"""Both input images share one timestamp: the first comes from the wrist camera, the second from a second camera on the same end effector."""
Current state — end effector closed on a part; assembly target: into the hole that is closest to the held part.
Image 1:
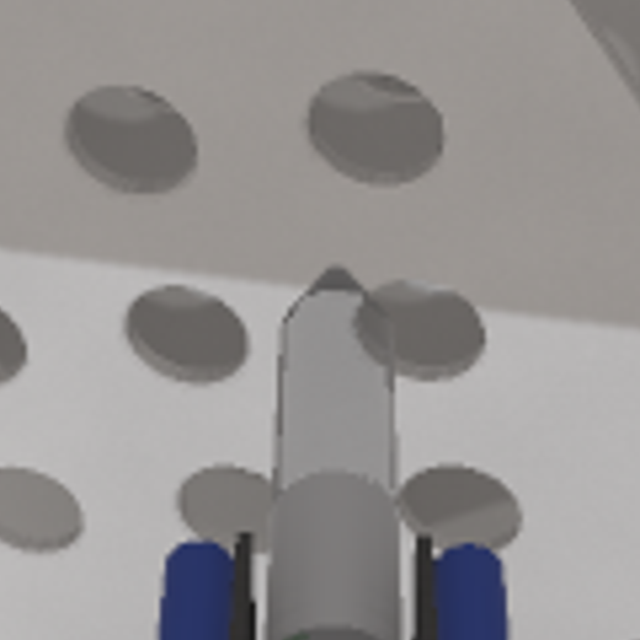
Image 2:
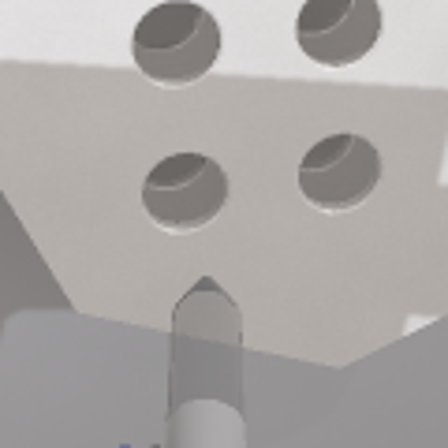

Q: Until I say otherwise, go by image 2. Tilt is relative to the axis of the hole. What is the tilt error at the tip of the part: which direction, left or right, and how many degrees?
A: Right, 12°

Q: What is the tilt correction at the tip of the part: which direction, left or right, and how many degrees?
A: Left, 12°

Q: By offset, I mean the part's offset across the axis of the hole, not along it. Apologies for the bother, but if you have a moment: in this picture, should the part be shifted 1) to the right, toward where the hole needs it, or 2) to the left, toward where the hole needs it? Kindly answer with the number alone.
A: 1

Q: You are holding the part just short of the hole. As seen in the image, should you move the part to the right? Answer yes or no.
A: Yes

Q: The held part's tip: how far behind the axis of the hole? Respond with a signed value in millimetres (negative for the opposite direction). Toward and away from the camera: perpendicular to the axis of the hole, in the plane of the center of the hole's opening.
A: 2

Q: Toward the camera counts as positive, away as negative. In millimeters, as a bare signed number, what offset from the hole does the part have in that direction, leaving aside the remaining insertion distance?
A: -2
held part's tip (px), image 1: (336, 276)
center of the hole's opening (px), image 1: (374, 133)
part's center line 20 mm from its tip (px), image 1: (335, 430)
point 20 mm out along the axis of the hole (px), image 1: (336, 270)
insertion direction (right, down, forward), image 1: [0.20, -0.51, 0.84]
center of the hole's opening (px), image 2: (185, 193)
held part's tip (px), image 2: (206, 282)
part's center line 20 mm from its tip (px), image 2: (205, 375)
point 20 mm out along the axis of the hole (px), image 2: (209, 258)
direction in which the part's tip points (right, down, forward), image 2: [0.02, -0.44, 0.90]
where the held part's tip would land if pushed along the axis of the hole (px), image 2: (179, 205)
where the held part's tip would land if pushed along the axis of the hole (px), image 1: (381, 115)

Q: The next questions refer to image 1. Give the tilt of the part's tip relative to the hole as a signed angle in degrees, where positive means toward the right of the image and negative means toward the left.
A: -9°

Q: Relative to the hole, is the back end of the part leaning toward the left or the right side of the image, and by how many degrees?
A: Toward the right side, 9 degrees

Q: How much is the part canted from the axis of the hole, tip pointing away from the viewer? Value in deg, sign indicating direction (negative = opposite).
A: 7
